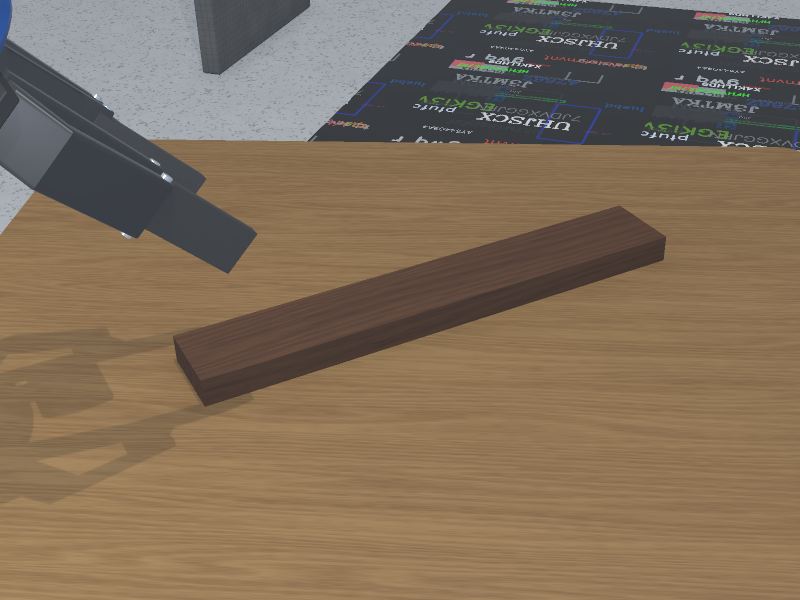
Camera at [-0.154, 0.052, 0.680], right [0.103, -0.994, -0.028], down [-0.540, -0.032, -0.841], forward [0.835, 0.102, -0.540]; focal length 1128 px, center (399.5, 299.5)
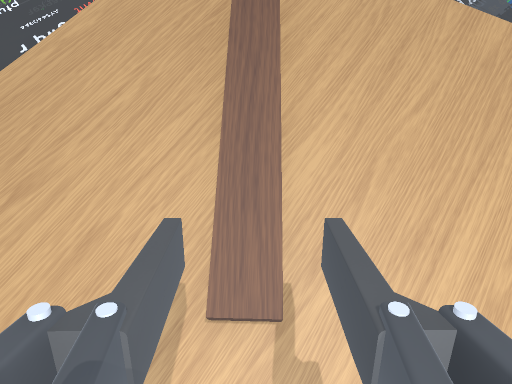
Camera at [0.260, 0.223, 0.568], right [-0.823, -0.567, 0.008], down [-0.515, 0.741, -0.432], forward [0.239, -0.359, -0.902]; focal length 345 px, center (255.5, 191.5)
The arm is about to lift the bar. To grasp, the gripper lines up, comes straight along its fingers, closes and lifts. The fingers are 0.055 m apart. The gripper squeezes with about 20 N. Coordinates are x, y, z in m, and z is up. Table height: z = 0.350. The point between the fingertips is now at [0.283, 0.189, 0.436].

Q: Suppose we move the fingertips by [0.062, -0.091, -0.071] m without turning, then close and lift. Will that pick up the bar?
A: Yes.

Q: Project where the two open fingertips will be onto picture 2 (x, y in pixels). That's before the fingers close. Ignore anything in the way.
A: [216, 124] and [293, 124]

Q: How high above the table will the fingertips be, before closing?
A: 0.015 m

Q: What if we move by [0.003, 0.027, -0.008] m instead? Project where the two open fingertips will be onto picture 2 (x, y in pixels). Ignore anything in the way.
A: [136, 301] and [277, 301]

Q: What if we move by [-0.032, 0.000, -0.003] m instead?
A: [249, 291] and [393, 291]

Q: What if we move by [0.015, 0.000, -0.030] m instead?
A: [169, 244] and [283, 244]
